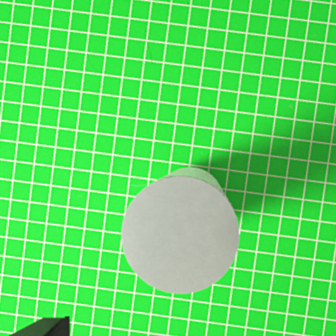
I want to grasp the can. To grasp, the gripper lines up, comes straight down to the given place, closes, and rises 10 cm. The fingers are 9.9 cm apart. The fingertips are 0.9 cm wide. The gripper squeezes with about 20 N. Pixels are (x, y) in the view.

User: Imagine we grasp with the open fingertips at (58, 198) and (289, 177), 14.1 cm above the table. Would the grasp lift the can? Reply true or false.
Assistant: false
